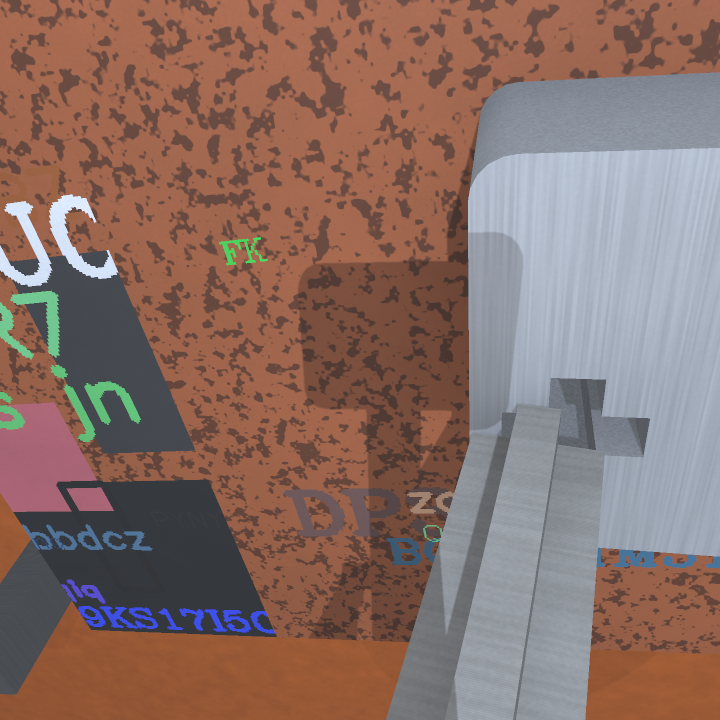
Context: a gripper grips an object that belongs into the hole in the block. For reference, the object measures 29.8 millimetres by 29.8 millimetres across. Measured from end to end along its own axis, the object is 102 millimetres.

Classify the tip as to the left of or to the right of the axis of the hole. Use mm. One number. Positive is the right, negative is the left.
-9

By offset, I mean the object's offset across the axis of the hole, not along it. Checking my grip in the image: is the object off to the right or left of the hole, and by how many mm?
Left, 9 mm

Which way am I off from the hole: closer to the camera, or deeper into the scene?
Deeper into the scene.

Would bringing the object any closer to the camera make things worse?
No

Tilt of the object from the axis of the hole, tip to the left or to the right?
Right

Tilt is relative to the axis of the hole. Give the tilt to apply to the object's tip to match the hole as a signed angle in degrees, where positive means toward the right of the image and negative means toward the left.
-8°

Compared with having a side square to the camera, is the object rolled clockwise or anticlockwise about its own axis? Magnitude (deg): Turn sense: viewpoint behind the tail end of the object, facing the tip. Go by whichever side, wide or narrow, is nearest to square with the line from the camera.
4 deg anticlockwise

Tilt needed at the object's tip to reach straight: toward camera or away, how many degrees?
Toward, 2°

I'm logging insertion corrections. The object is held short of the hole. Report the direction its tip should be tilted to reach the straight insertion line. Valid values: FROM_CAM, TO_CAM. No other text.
TO_CAM

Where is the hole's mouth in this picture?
[572, 434]

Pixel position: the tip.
[535, 456]

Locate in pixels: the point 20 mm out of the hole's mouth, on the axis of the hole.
[578, 498]

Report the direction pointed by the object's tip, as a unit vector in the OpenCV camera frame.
[0.31, -0.56, 0.77]

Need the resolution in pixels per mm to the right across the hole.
4.5

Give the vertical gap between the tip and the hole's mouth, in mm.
2

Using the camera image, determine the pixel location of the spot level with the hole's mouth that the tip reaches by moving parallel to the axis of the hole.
[535, 450]

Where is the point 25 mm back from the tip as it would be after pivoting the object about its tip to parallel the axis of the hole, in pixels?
[538, 539]
